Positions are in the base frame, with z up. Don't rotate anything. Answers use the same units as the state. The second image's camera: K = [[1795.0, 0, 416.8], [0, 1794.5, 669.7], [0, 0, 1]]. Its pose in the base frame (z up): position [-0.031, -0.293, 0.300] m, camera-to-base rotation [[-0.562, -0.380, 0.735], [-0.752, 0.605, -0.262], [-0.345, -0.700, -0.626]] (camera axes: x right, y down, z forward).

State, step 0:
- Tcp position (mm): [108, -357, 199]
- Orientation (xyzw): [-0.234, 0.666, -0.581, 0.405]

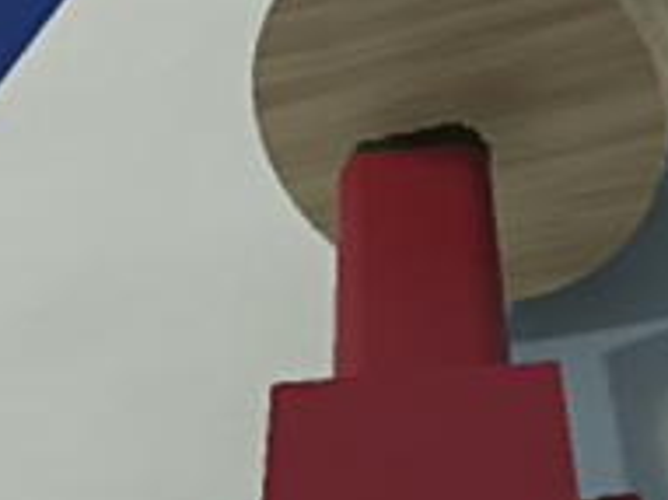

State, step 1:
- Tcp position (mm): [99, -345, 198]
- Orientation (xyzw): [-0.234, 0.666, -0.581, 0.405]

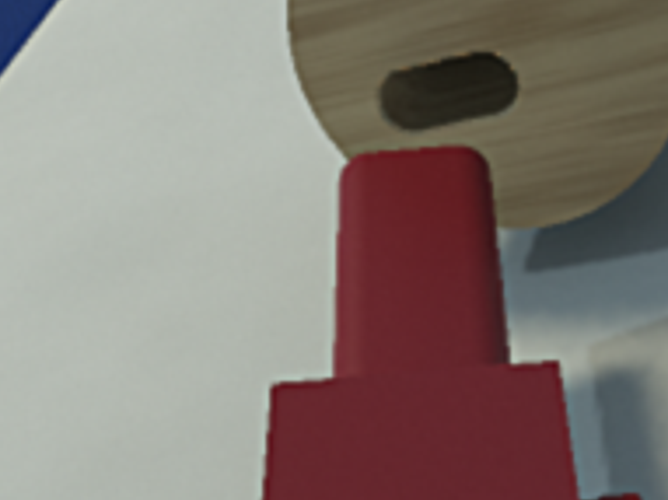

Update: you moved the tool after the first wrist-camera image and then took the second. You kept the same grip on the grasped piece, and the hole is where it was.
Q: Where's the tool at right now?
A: [99, -345, 198]
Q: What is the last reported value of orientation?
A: [-0.234, 0.666, -0.581, 0.405]
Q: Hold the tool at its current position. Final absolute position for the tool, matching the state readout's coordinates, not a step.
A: [99, -345, 198]
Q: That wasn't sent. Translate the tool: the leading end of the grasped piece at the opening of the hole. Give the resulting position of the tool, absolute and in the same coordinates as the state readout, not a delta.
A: [111, -361, 199]
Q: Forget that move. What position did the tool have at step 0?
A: [108, -357, 199]
